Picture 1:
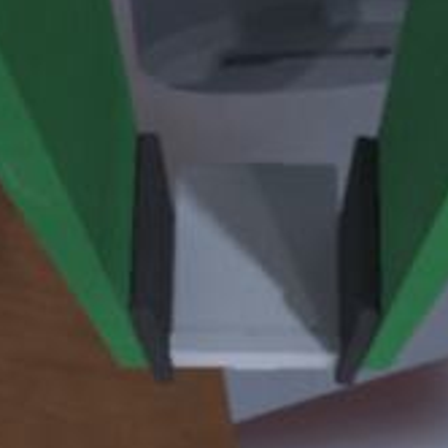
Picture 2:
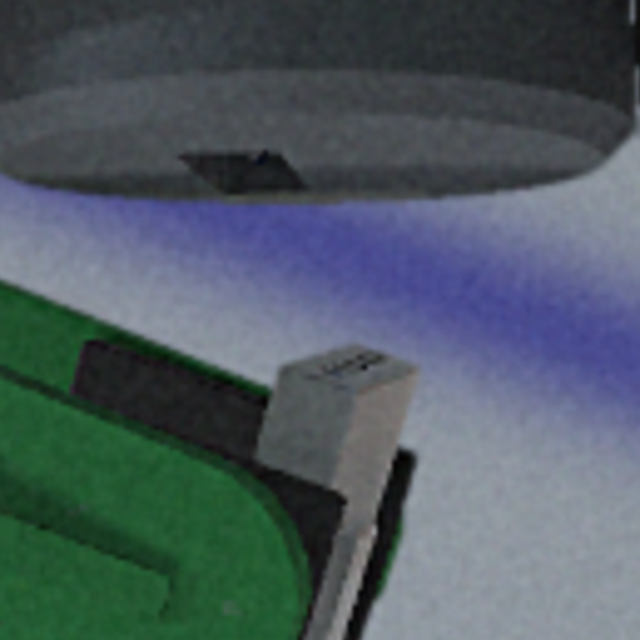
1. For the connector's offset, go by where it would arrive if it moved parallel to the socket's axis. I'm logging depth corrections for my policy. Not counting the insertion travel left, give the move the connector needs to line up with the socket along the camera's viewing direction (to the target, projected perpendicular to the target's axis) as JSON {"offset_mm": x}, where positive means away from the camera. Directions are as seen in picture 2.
{"offset_mm": -5.0}
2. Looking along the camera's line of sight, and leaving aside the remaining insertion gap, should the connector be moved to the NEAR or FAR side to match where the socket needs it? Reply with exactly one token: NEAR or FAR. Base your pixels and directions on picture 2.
NEAR
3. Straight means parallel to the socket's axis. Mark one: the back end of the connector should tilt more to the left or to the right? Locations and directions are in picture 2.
right
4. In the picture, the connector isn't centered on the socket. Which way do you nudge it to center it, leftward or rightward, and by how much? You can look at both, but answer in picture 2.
Leftward, 7.0 mm
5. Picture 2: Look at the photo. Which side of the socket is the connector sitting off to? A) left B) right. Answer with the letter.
B
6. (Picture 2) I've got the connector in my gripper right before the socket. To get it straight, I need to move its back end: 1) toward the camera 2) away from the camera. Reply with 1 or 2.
1
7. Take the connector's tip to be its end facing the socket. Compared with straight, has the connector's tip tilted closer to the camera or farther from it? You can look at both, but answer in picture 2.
Closer to the camera.
